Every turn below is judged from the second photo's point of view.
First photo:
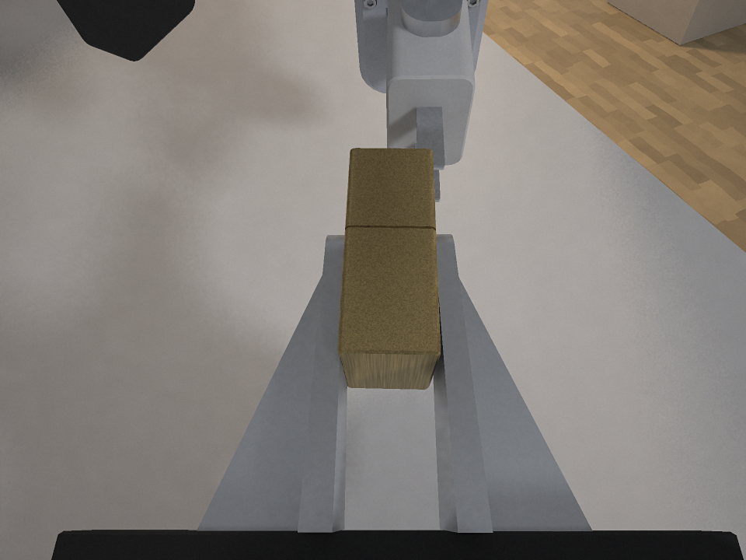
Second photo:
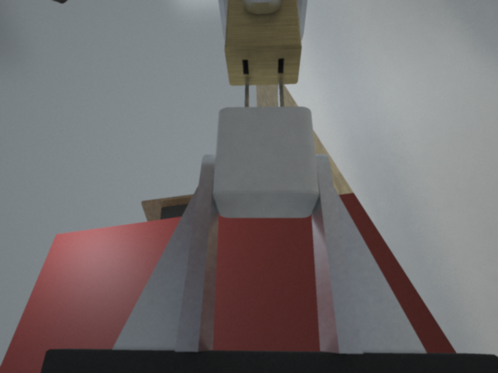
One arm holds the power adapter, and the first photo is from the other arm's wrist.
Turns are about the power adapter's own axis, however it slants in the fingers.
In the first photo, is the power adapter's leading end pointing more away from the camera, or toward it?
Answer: toward
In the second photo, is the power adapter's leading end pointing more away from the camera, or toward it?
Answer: away
